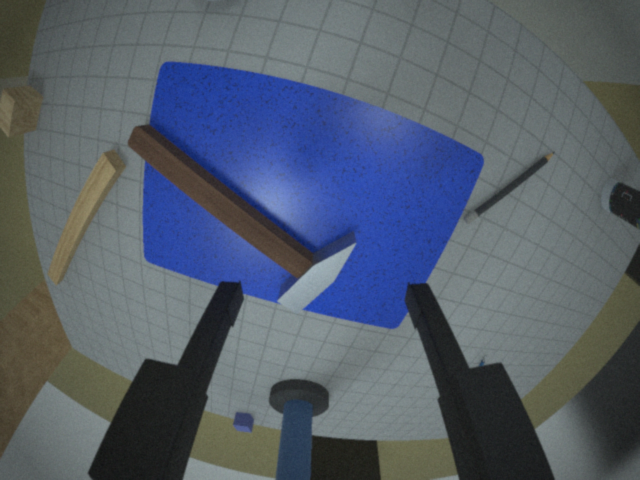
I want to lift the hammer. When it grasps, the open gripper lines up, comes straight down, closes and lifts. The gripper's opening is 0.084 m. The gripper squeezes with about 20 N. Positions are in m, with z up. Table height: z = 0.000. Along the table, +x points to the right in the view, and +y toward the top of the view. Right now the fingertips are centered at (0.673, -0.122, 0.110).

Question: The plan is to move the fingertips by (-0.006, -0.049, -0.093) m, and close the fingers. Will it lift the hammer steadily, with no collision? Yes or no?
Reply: Yes

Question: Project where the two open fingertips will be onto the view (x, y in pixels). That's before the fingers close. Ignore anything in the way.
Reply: (271, 271) and (364, 272)

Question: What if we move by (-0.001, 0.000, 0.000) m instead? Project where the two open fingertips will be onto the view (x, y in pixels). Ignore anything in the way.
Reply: (241, 289) and (404, 291)

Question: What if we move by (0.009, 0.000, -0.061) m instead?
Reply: (277, 238) and (395, 239)
